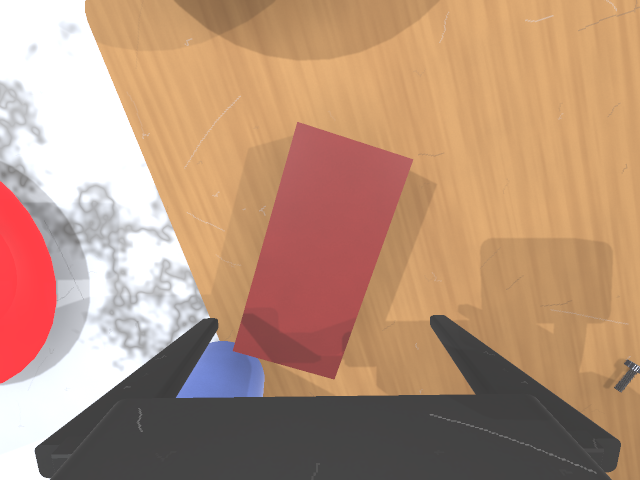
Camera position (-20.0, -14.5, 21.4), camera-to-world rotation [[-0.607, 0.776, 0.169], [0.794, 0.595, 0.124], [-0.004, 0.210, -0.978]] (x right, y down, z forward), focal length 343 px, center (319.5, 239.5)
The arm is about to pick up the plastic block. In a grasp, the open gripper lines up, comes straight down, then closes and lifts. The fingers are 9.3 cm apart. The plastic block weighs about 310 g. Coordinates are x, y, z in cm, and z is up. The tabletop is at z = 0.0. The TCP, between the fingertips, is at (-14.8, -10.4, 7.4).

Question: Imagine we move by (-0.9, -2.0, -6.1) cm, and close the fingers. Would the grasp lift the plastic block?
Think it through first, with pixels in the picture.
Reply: Open fingertips: (229, 248) and (383, 245)
Their height above the table: 1.3 cm
Way in: clear.
The fingers overlap it by 3.9 cm from their tips.
Width at the pads: 5.9 cm
Once gripped, the pads press on it about 15° from head-on.
Weight: about 310 g
Center of mass: (317, 248), 0.2 cm horizontally from the middle of where it's gripped
The pads can hold that.
Answer: Yes.

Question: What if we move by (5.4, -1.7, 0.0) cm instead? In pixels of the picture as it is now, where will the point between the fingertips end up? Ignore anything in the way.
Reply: (223, 387)
